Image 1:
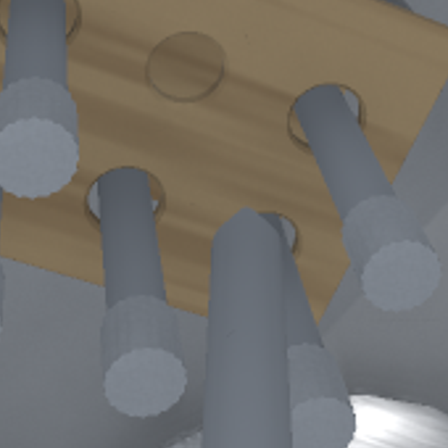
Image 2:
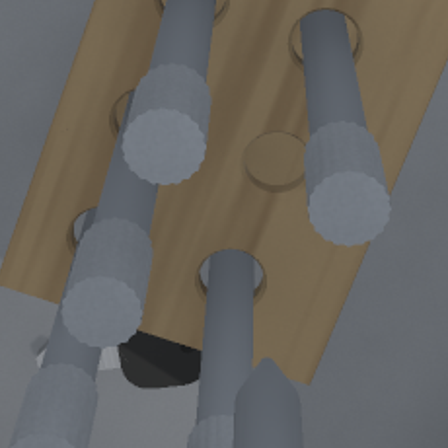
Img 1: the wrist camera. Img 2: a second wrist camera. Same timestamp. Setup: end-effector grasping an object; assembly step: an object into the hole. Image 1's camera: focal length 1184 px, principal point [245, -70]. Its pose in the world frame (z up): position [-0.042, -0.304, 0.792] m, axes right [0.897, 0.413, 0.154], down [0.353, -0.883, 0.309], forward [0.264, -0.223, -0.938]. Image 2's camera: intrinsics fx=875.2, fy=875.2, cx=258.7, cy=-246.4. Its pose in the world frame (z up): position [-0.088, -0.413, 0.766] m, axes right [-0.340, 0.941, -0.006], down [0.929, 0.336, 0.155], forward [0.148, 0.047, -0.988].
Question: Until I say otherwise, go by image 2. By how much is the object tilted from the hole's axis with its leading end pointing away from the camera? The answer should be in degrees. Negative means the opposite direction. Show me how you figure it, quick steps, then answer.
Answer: Leading end at [267, 365]
10 mm back along its center line: [267, 415]
If it were straight, that would be at [267, 426]
The difference has a component of 9.8 px toward the camera
At about 6.34 px/mm, that's 9.8 / 6.34 = 1.5 mm
Its back end leans asin(1.5 / 10) = 9° that way, so its leading end points away from the camera
Final answer: 9
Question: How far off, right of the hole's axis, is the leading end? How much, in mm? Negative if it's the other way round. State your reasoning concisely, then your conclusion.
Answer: Leading end at [267, 365], hole at [277, 165]
Gap along the axis ≈ 42.4 mm
Pushed straight in, it lands at [266, 182]
Its miss has a component of 11.0 px left
Scale that way ≈ 5.1 px/mm
Offset = 11.0 / 5.1 = 2.2 mm
Final answer: -2.2
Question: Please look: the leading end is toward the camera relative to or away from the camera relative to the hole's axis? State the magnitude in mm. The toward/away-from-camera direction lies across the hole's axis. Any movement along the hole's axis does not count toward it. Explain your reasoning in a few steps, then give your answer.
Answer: Image 2: leading end at [267, 365], hole at [277, 165]
Image 1: leading end at [246, 214], hole at [187, 70]
Let g be the gap along the axis, d the offset away from image 2's camera, and s the offset to the right in image 2
s ≈ -2.2 mm
In image 2 it looks 26.8 mm out along the axis: 0.56 g + 0.83 d + 0.01 s = 26.8
In image 1 it looks 3.0 mm across the axis (right is positive): 0.96 d + 0.28 s = 3.0
Solving: g = 42.3 mm, d = 3.8 mm
Final answer: Away, 3.8 mm
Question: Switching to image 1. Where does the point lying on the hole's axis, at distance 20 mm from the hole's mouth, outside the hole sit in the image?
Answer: [201, 125]
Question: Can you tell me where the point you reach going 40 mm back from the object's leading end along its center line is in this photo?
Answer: [247, 413]
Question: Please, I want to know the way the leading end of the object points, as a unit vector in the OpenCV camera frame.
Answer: [0.00, -0.29, 0.96]
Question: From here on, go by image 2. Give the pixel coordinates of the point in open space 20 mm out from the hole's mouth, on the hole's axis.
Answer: [278, 236]
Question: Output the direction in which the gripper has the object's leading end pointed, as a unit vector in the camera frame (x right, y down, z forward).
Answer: [0.00, 0.00, 1.00]
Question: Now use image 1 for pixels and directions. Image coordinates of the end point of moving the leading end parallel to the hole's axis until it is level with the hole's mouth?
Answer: [208, 82]
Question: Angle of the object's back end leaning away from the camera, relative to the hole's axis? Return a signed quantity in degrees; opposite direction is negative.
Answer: -3
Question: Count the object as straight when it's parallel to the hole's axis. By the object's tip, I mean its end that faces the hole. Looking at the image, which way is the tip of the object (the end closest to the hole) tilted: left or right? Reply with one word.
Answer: right
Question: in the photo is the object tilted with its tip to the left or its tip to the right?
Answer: right
